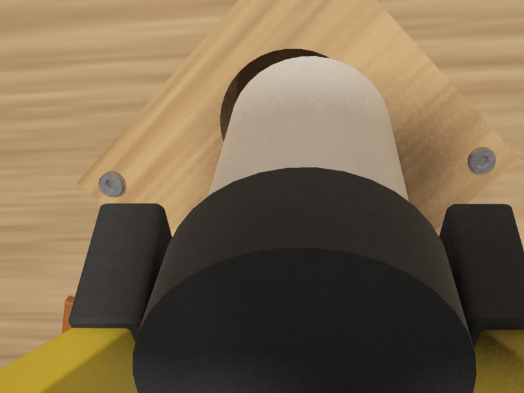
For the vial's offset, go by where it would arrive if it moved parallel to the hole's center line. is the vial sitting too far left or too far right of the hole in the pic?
too far right
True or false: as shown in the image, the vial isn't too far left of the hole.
True
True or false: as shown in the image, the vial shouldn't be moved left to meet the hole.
False
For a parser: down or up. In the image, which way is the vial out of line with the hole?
up
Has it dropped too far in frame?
No
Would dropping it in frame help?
Yes
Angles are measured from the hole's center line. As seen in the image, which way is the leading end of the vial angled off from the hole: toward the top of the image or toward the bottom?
top
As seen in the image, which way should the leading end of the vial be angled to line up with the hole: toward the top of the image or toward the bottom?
bottom
